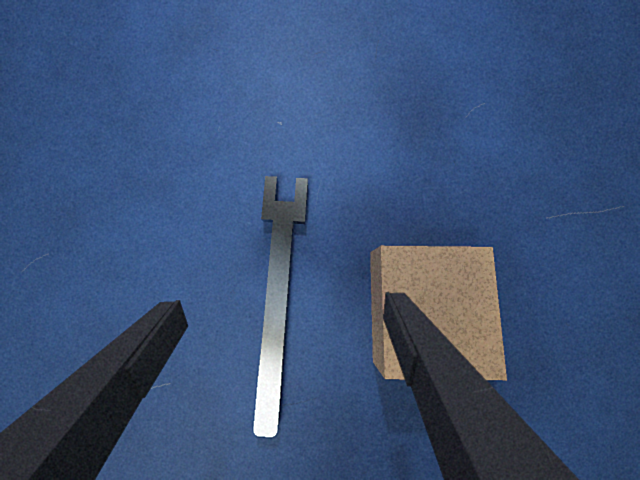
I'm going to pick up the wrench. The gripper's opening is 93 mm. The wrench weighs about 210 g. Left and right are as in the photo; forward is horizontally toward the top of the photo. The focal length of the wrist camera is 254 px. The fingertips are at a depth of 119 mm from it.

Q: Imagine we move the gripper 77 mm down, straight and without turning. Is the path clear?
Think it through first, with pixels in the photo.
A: Path of the gripper's tip: (284, 308) to (297, 299)
Height above the table: 72 mm to -5 mm
After 36 mm, a finger hits the box at (382, 313).
Answer: No.
